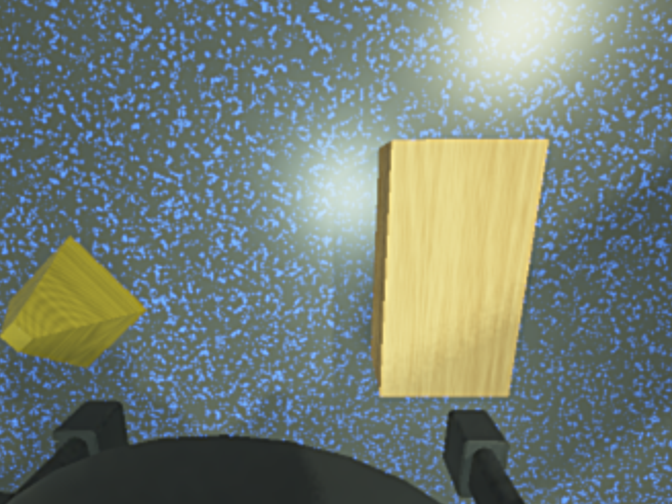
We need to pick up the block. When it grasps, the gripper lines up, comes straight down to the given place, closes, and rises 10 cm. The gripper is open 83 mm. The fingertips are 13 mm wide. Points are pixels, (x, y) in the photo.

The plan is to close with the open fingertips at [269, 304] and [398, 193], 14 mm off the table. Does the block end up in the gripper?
No.
